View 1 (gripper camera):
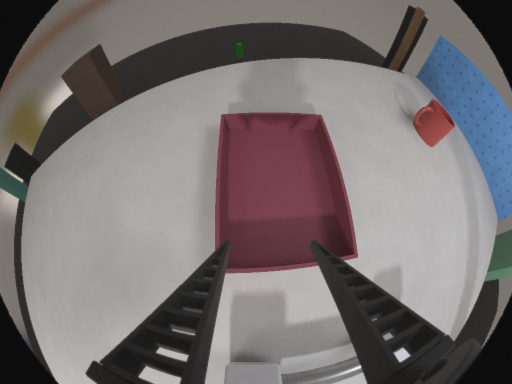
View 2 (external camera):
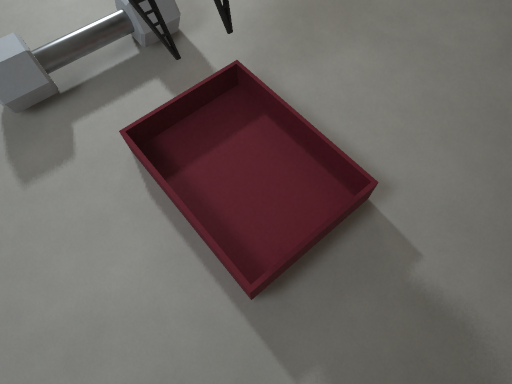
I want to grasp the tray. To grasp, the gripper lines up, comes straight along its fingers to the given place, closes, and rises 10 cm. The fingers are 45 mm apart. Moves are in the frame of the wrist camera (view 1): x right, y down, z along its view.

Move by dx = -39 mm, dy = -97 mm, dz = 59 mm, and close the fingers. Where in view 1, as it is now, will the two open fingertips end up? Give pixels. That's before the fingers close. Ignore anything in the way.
(201, 120) and (247, 119)

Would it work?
No

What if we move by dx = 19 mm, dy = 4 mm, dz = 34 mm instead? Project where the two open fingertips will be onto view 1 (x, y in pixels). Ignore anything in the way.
(262, 236) and (319, 235)

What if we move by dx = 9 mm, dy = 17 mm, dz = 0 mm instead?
(247, 271) and (322, 268)

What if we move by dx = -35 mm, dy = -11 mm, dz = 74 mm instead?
(207, 209) and (252, 211)

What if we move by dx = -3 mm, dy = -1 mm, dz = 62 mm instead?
(237, 222) and (286, 223)

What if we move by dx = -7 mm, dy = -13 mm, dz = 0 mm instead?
(216, 220) and (298, 222)

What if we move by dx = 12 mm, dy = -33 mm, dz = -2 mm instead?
(252, 183) and (333, 186)

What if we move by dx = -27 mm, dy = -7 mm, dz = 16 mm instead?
(194, 224) and (262, 227)

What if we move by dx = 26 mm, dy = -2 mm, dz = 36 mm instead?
(271, 227) and (326, 226)
